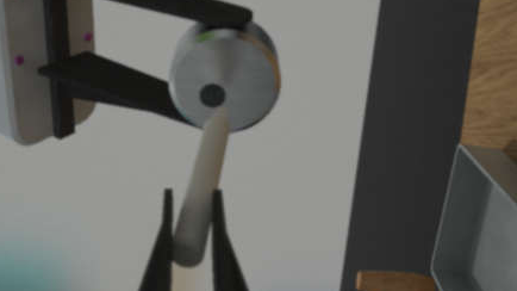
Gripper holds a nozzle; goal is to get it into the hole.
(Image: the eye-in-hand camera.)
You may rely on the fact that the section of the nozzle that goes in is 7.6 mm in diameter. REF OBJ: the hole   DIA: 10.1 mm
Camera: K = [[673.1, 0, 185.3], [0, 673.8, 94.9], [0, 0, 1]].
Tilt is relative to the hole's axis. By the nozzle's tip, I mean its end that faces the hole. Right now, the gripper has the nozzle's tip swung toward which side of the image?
Right

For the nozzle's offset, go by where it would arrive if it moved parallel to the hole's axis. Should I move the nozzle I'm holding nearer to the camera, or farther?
I should move it farther.

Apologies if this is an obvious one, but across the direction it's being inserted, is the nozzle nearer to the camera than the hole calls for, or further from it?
nearer
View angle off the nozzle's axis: 26 deg
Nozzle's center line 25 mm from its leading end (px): (214, 138)
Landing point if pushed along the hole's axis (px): (223, 94)
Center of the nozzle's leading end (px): (222, 106)

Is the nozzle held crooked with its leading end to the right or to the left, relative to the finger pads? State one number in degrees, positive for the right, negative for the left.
9
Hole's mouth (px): (212, 95)
